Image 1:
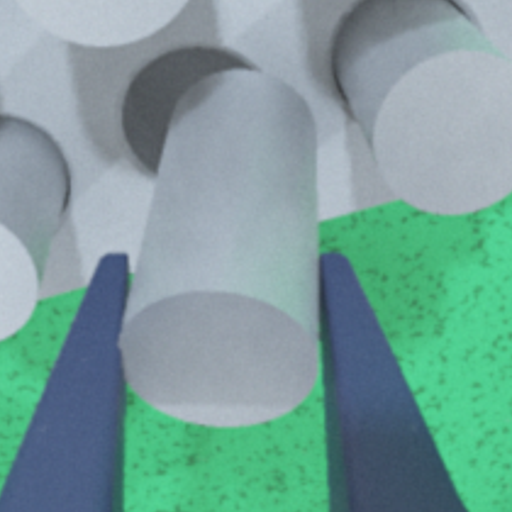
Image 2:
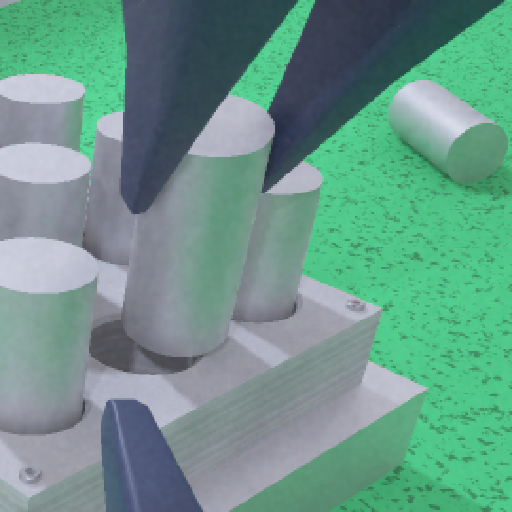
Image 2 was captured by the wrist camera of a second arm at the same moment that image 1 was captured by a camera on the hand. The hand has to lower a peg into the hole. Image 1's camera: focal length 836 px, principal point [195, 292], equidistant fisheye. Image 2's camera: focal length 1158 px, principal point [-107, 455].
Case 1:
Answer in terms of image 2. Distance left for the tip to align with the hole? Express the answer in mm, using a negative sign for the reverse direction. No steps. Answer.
7.7

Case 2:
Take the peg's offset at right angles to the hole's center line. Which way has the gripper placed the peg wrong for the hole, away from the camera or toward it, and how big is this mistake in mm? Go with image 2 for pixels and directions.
Away from the camera, 4.7 mm.

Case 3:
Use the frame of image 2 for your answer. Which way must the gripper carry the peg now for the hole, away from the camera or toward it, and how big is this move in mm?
Toward the camera, 4.7 mm.

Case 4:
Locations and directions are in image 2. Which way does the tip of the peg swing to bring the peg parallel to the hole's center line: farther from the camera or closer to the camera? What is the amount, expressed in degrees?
11 degrees closer

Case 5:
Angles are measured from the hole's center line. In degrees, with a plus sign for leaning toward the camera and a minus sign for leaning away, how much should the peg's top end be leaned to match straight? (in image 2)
-11°
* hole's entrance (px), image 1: [196, 120]
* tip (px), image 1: [243, 134]
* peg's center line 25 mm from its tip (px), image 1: [234, 211]
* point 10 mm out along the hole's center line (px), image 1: [197, 140]
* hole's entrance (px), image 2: [142, 342]
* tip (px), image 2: [175, 321]
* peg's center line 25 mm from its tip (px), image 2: [188, 246]
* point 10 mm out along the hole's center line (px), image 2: [147, 310]
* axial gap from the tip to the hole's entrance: 5.2 mm
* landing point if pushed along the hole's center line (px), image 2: [172, 337]
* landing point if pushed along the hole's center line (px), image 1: [241, 124]

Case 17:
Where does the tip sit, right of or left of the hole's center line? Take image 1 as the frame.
right

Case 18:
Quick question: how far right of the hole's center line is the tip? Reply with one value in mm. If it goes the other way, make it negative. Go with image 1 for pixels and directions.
9.0
